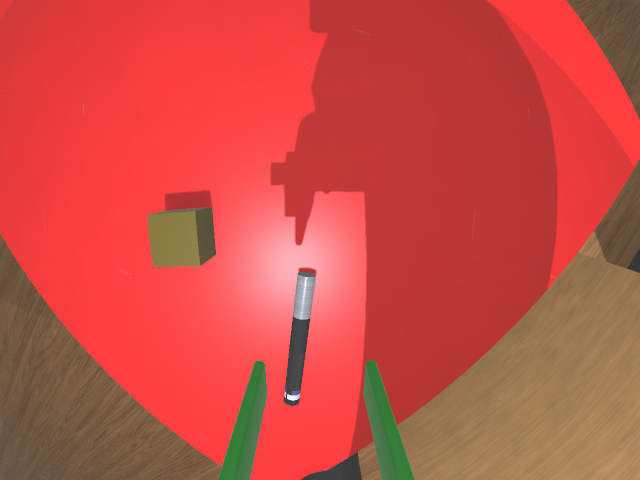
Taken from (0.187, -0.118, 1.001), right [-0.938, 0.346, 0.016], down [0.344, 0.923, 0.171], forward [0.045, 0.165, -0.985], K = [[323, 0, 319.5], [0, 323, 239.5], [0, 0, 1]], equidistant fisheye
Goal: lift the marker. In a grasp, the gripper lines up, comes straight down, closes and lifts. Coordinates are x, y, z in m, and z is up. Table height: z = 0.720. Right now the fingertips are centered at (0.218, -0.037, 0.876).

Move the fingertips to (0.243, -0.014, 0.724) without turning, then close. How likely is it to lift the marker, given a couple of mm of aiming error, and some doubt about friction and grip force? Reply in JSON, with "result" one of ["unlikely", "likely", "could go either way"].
{"result": "likely"}

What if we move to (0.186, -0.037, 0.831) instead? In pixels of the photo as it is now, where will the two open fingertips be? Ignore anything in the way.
(326, 320) and (403, 318)

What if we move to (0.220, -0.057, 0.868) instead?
(247, 337) and (344, 338)

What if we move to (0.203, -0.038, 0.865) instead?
(296, 357) and (389, 355)

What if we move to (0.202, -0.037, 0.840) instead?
(301, 335) and (382, 334)
